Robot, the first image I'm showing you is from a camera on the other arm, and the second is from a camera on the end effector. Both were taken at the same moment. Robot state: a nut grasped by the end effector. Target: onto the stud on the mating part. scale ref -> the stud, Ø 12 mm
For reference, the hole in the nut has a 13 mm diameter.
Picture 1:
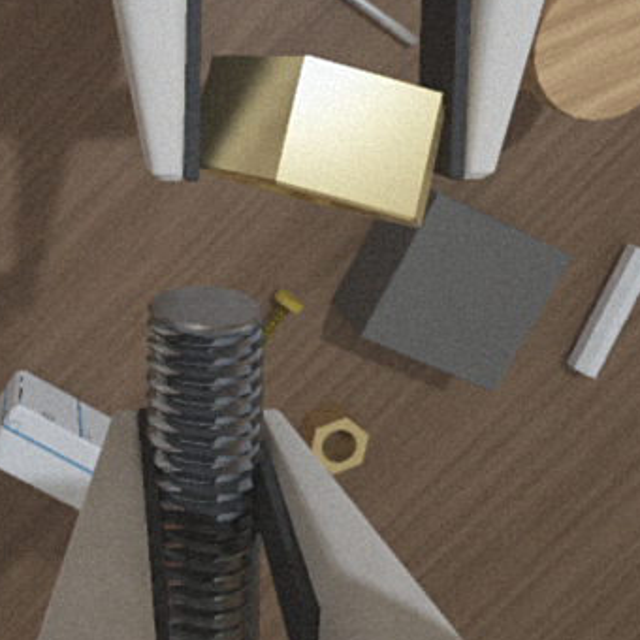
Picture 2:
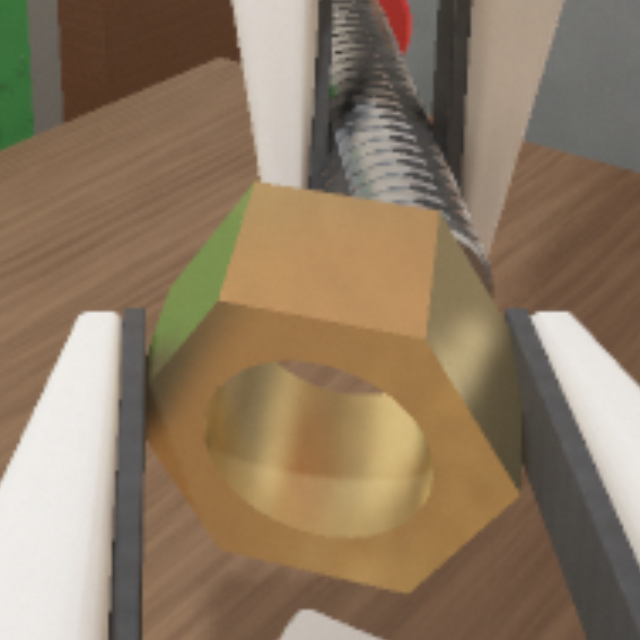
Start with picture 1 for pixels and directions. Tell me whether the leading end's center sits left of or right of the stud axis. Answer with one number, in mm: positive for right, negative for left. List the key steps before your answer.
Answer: Leading end at (303, 196), stud at (205, 304)
Gap along the axis ≈ 12.5 mm
Pushed straight on, it lands at (300, 332)
Its miss has a component of 95.3 px right
Scale that way ≈ 10.66 px/mm
Offset = 95.3 / 10.66 = 8.9 mm
Answer: 8.9
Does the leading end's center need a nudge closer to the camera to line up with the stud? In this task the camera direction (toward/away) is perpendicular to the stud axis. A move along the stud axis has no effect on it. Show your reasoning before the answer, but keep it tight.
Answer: Picture 1: leading end at (303, 196), stud at (205, 304)
Picture 2: leading end at (341, 315), stud at (417, 296)
Let g be the gap along the axis, d the offset away from picture 1's camera, and s the offset to the right in picture 1
s ≈ 8.9 mm
In picture 1 it looks 9.7 mm out along the axis: 0.94 g + 0.35 d - 0.02 s = 9.7
In picture 2 it looks -4.9 mm across the axis (right is positive): -0.52 d - 0.85 s = -4.9
Solving: g = 12.4 mm, d = -5.1 mm
Answer: No
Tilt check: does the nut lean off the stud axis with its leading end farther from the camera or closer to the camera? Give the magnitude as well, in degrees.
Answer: Closer, 14°
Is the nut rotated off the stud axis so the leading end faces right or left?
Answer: Left
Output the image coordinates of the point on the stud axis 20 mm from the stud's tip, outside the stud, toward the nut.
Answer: (207, 106)
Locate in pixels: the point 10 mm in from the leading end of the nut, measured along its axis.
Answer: (328, 90)
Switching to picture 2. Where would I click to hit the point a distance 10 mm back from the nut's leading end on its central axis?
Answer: (316, 448)
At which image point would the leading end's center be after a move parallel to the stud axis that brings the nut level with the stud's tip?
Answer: (318, 207)
